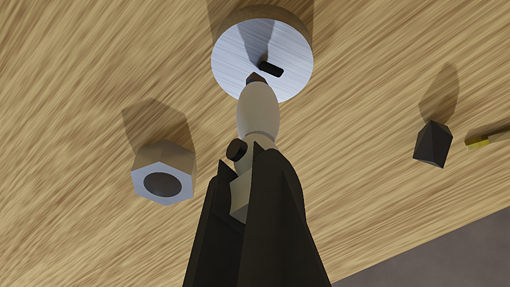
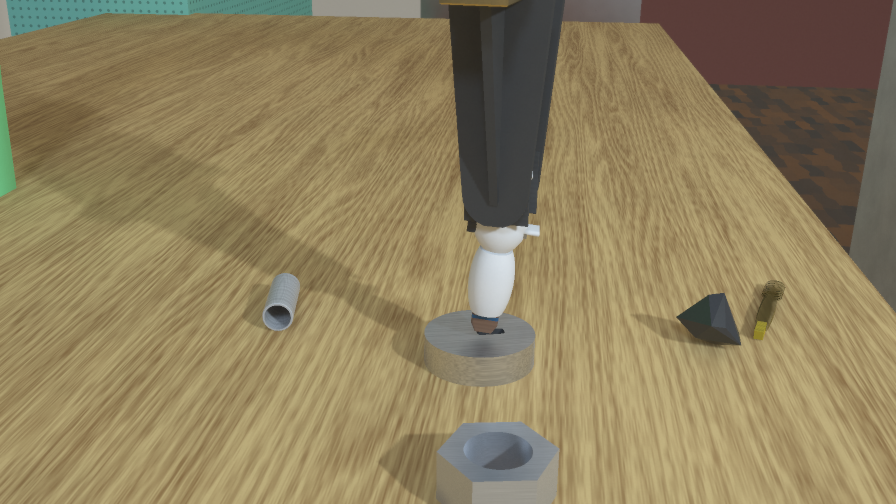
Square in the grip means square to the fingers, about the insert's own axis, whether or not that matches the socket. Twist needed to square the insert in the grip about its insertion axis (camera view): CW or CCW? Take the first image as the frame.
CW
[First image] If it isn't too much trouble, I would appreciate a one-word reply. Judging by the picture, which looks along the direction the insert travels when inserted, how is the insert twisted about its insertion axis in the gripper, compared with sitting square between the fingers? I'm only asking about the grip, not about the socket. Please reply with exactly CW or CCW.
CCW
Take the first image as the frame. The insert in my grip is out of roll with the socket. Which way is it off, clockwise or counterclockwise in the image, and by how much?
Clockwise, by 15°.
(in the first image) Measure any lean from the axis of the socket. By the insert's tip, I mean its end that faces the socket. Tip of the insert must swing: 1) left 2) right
2
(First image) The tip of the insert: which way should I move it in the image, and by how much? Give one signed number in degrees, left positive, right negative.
-3°
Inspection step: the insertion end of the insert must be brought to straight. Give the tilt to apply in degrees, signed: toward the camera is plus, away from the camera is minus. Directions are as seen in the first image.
-7°
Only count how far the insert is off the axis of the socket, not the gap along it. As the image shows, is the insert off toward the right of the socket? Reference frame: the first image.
No
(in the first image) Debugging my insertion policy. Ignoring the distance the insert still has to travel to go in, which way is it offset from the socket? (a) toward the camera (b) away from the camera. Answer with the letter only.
b
